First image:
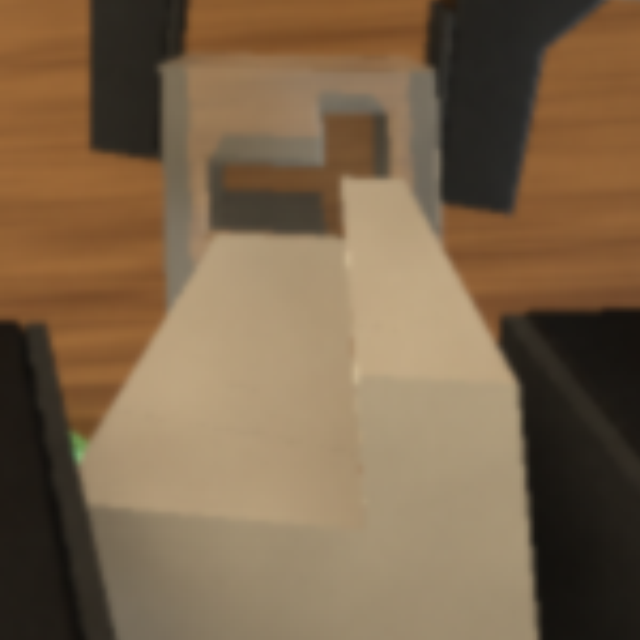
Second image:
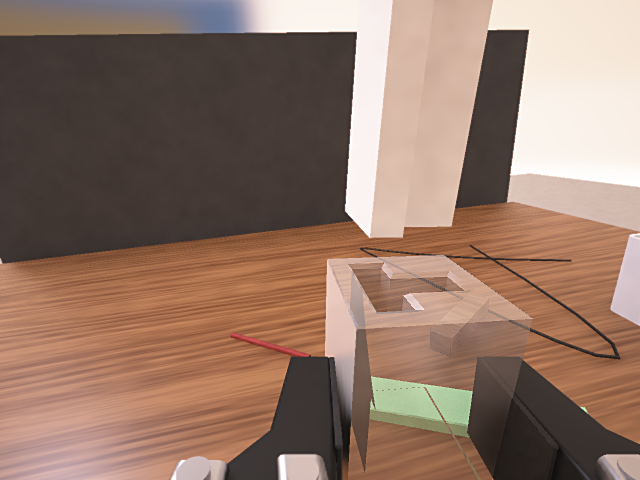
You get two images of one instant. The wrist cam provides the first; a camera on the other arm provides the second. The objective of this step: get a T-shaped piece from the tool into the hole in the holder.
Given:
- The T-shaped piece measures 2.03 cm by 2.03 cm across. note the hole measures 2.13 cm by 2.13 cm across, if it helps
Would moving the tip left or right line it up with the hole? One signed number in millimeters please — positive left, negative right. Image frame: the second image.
-3.5

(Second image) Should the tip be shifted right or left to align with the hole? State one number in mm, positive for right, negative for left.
3.5

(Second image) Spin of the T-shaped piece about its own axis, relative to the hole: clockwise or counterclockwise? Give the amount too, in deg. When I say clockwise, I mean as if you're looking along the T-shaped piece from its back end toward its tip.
Counterclockwise, 1 degree

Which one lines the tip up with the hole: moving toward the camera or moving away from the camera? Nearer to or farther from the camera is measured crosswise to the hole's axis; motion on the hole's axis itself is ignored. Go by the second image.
Toward
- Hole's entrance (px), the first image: [298, 201]
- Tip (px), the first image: [312, 270]
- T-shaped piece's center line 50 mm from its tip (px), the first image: [304, 366]
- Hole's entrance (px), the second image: [410, 282]
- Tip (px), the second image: [400, 222]
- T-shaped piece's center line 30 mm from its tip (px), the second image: [419, 70]
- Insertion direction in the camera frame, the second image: [-0.01, 0.95, 0.32]
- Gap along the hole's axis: 11.9 mm
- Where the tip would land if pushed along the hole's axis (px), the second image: [395, 271]
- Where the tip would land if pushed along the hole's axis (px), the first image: [311, 252]
